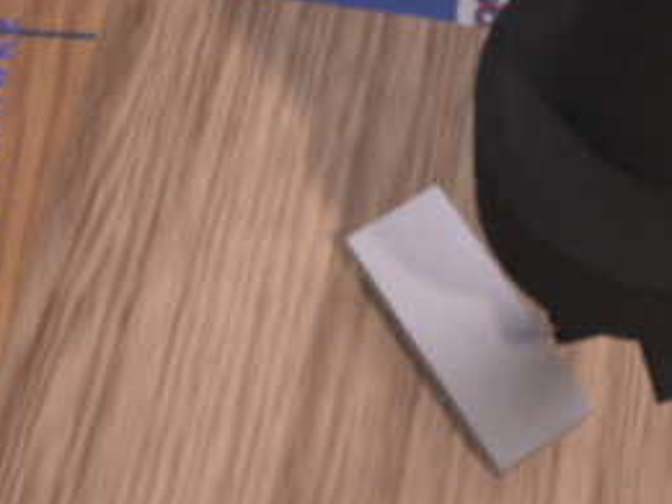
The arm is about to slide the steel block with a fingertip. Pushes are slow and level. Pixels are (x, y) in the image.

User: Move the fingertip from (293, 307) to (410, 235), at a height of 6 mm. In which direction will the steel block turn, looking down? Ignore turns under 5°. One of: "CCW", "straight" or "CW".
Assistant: CW

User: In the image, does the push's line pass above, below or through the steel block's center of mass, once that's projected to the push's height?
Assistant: Above it

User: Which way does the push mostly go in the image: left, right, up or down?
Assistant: right
